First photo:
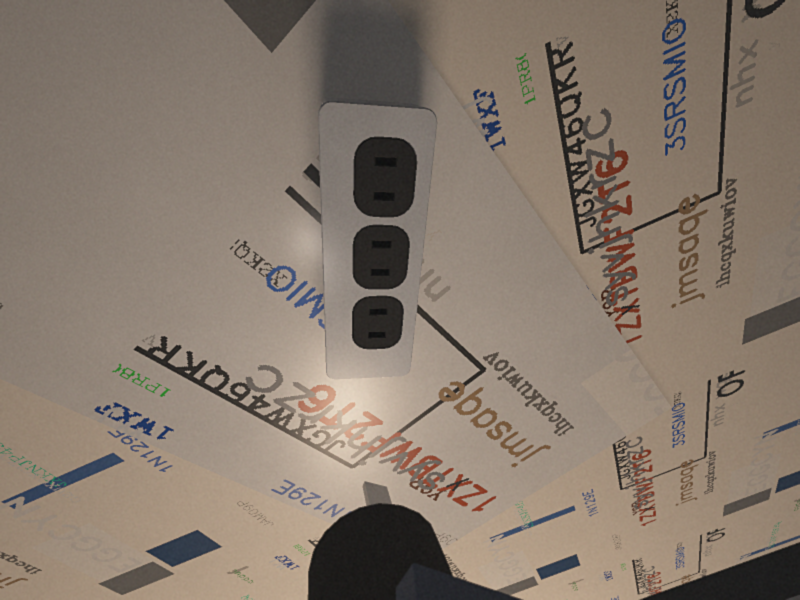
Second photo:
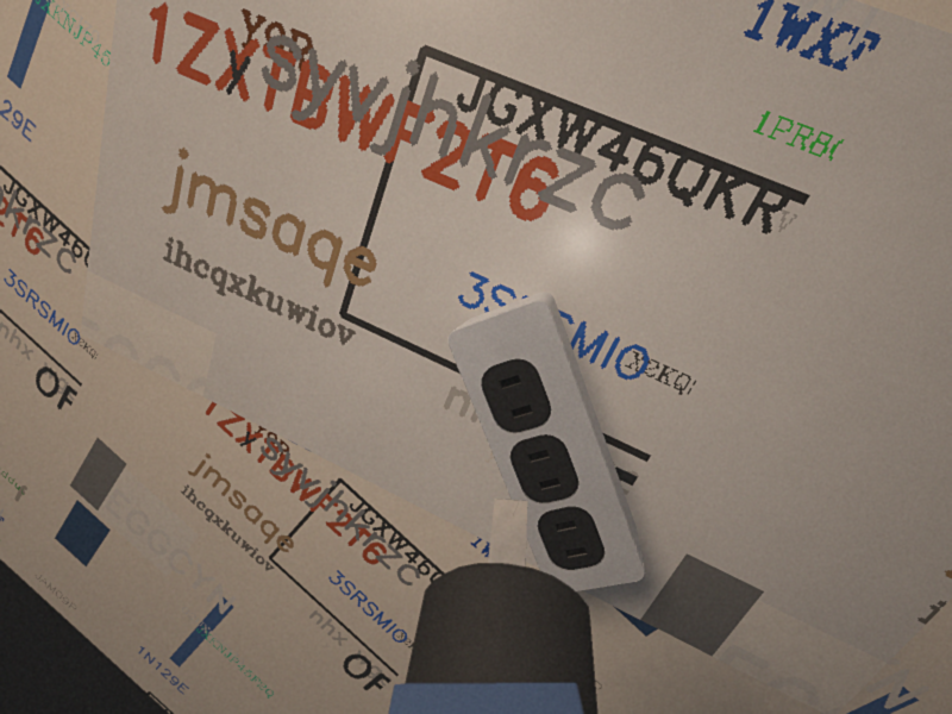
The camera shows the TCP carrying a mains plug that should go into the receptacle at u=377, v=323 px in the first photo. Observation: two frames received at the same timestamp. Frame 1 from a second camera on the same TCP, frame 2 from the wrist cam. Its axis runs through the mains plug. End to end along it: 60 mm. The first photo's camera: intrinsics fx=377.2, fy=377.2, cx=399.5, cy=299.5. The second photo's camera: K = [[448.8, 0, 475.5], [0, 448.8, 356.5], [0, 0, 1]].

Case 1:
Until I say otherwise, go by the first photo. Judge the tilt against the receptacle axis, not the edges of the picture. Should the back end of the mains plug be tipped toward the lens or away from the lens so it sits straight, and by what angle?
Away from the lens, 21°

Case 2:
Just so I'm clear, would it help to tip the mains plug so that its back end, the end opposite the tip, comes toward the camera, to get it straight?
No

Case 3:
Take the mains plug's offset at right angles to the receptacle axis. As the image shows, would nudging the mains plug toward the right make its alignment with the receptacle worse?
No

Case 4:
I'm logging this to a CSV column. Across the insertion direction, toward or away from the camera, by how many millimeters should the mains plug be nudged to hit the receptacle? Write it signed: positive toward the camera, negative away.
-1.4

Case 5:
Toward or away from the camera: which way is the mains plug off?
Toward the camera

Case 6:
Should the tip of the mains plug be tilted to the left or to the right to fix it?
The tip should be tilted to the right.

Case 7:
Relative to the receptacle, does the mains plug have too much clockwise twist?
Yes.
